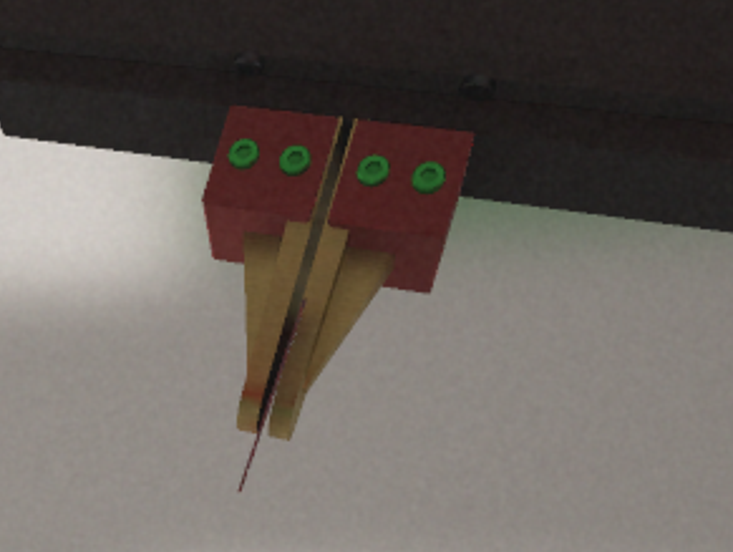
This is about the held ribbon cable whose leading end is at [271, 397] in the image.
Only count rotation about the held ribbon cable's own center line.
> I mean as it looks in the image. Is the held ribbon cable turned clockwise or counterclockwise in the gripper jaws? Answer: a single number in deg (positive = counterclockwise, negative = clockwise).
-4.0
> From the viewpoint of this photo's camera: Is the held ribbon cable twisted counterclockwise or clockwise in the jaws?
Clockwise
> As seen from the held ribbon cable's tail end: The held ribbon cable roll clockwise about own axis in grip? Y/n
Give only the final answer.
No
